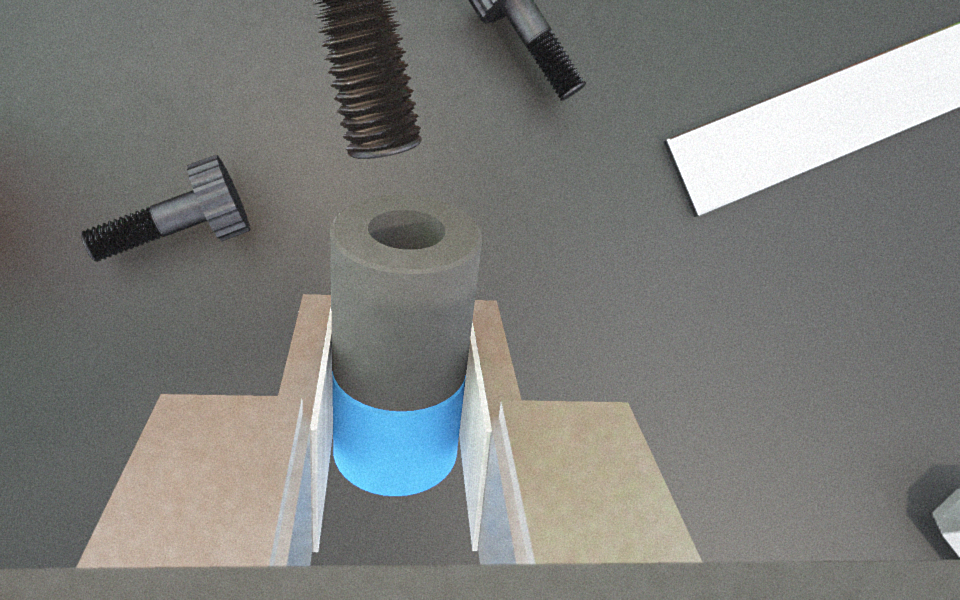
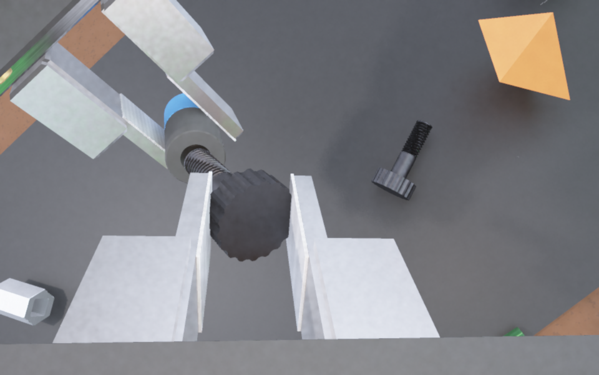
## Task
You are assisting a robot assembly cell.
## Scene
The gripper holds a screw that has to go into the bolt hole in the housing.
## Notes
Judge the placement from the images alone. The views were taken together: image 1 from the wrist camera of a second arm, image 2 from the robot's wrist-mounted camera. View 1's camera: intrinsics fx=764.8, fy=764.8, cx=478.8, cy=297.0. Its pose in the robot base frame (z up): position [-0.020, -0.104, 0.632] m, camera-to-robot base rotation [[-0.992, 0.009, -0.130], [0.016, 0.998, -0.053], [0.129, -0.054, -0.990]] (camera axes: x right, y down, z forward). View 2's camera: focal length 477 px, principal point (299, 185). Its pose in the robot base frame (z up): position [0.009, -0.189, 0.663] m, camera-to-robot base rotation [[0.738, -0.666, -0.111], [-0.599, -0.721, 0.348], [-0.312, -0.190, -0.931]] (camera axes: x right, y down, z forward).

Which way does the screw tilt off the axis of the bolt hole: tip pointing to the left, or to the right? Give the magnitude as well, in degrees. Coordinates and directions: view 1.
Right, 14°

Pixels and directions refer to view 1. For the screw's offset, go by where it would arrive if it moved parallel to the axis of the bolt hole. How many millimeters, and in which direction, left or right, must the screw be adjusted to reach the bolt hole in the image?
2.7 mm, right

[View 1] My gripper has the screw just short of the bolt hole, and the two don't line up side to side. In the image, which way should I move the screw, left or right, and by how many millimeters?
Right, 2.7 mm

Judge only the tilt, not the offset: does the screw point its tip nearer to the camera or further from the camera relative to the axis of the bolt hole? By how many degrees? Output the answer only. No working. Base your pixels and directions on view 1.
Nearer, 11°

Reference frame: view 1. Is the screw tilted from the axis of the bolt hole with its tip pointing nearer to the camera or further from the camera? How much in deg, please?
Nearer, 11°

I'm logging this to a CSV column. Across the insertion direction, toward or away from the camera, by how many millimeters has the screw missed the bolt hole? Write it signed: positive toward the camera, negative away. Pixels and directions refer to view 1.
3.3
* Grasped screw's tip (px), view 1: (385, 148)
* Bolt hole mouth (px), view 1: (406, 229)
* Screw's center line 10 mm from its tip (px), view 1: (363, 47)
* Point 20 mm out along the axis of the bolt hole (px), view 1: (415, 55)
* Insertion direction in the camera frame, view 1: [-0.10, 0.81, 0.57]
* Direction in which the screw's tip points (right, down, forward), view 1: [0.16, 0.89, 0.42]
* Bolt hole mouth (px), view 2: (196, 158)
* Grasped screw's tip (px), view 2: (197, 161)
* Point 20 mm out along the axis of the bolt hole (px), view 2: (201, 191)
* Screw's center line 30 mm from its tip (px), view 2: (249, 212)
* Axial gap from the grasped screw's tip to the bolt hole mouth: 11.3 mm
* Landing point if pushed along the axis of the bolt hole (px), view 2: (195, 145)
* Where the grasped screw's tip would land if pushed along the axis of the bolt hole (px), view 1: (382, 243)
